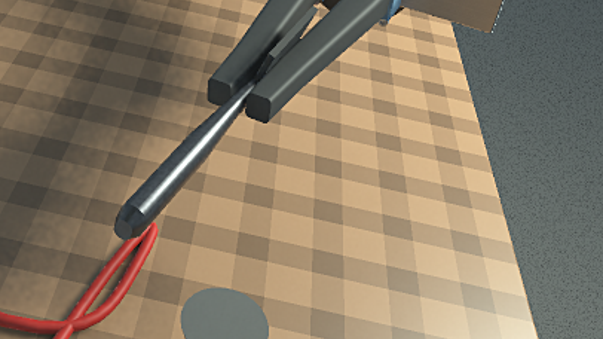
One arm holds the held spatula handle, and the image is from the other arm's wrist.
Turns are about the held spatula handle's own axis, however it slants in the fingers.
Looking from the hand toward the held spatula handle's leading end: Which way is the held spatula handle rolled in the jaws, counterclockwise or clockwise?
Counterclockwise
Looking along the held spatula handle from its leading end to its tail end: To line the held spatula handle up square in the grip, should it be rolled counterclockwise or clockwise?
Counterclockwise
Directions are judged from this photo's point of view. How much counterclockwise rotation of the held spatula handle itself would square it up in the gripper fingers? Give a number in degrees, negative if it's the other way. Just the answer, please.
20
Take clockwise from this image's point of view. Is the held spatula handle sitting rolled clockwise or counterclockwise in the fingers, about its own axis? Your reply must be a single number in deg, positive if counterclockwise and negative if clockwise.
-20
